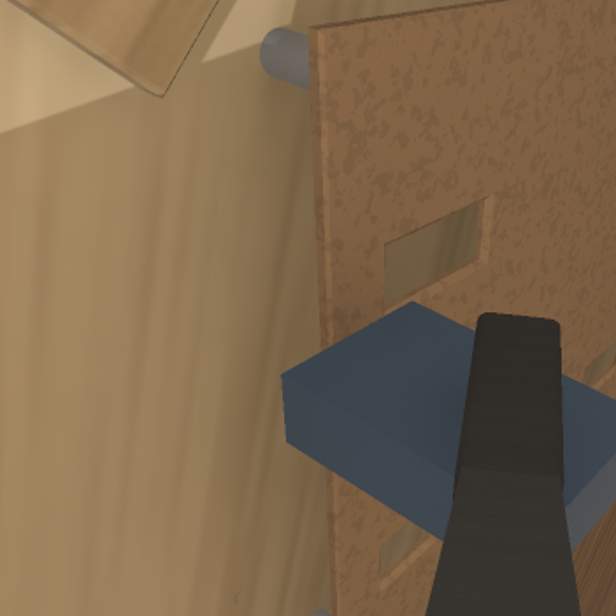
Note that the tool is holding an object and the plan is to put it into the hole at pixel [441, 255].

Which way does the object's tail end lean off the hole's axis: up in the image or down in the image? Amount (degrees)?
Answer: 0.0 degrees

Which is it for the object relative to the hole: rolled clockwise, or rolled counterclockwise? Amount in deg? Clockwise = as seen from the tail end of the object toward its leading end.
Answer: 0.0 degrees

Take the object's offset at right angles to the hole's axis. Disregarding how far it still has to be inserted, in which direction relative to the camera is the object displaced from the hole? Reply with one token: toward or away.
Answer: toward

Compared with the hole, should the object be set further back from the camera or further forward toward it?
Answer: Further back
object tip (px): (352, 367)
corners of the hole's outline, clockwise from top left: (390, 248), (489, 201), (484, 260), (389, 314)
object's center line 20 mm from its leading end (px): (504, 451)
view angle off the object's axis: 55.4 degrees
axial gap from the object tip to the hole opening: 5 mm
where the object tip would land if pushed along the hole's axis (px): (322, 350)
